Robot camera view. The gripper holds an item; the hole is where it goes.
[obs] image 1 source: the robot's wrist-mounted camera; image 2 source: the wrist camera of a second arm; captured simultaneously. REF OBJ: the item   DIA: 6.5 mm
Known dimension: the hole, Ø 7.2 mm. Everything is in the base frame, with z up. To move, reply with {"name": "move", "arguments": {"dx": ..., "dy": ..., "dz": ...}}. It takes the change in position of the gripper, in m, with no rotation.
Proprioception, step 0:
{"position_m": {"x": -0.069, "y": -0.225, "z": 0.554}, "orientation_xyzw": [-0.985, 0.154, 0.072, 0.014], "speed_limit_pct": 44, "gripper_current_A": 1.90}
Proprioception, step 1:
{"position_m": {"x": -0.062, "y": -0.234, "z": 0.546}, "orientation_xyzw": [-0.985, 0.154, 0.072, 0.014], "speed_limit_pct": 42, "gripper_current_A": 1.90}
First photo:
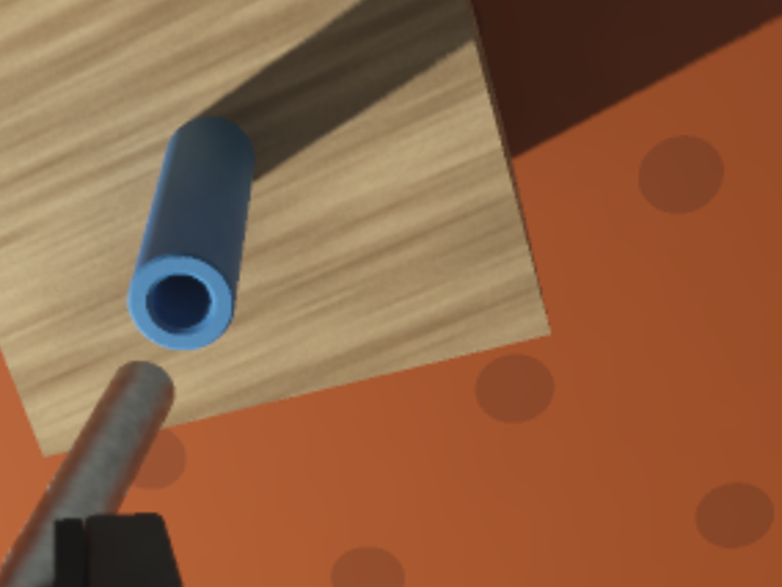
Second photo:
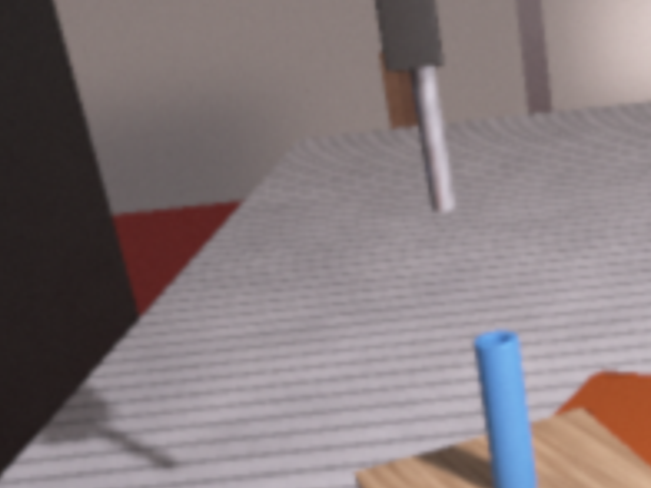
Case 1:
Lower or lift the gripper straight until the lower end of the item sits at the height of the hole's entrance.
{"name": "move", "arguments": {"dx": 0.000, "dy": 0.000, "dz": -0.040}}
